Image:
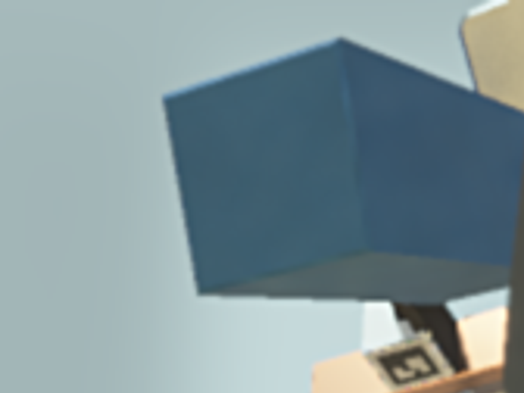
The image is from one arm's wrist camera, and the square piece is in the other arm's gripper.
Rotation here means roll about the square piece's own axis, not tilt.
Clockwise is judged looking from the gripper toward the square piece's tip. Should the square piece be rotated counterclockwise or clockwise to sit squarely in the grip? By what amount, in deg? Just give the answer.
4 degrees clockwise
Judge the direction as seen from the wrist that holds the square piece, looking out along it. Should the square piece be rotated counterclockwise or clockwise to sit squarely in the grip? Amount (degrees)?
4 degrees clockwise
